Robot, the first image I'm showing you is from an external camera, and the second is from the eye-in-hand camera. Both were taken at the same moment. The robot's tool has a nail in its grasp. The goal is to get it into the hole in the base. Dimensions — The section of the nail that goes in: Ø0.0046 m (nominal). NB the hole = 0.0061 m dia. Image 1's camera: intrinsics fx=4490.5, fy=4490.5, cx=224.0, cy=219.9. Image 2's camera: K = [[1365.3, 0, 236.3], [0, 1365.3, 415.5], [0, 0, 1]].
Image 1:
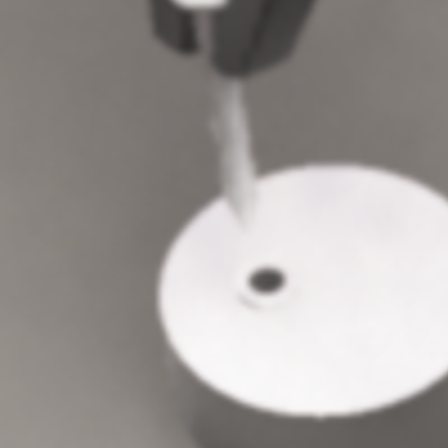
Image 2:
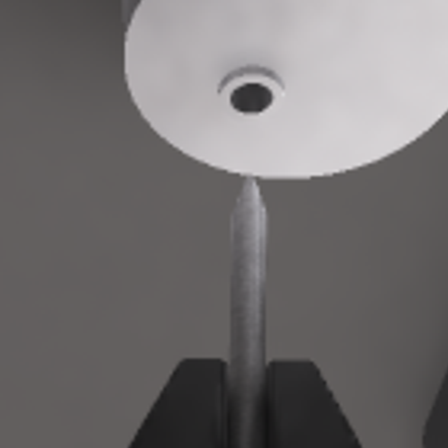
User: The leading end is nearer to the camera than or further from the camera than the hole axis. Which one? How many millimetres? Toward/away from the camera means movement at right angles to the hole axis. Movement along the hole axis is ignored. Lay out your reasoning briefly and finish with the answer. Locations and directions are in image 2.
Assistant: Image 2: leading end at (250, 175), hole at (251, 98)
Image 1: leading end at (247, 231), hole at (266, 280)
Let g be the gap along the axis, d the offset away from image 2's camera, and s the offset to the right in image 2
s ≈ -1.0 mm
In image 2 it looks 10.3 mm out along the axis: 0.72 g + 0.7 d = 10.3
In image 1 it looks 7.4 mm out along the axis: 0.67 g - 0.57 d - 0.48 s = 7.4
Solving: g = 12.2 mm, d = 2.2 mm
Answer: further, 2.2 mm
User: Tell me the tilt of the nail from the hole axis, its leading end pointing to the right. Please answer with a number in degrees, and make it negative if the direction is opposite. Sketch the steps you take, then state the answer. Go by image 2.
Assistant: Leading end at (250, 175)
30 mm back along its center line: (247, 357)
If it were straight, that would be at (262, 356)
The difference has a component of 15.1 px to the left
At about 7.89 px/mm, that's 15.1 / 7.89 = 1.9 mm
Its back end leans asin(1.9 / 30) = 4° that way, so its leading end points to the right
Answer: 4
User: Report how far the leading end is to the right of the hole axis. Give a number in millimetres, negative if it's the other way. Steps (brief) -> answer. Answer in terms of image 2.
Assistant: Leading end at (250, 175), hole at (251, 98)
Gap along the axis ≈ 12.2 mm
Pushed straight in, it lands at (245, 110)
Its miss has a component of 6.7 px to the left
Scale that way ≈ 7.05 px/mm
Offset = 6.7 / 7.05 = 1.0 mm
Answer: -1.0
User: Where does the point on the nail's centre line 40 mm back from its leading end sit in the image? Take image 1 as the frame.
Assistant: (213, 31)
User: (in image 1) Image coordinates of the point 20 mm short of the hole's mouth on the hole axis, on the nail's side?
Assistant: (258, 188)
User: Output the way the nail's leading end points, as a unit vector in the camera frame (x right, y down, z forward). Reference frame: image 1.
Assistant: [0.12, 0.70, 0.70]
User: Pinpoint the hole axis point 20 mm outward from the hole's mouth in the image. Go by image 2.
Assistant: (259, 208)
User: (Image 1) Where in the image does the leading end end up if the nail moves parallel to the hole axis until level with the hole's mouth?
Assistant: (252, 287)
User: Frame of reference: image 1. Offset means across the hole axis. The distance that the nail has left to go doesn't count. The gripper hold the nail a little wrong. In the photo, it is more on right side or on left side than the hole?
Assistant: Left side
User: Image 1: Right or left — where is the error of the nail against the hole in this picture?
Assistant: Left
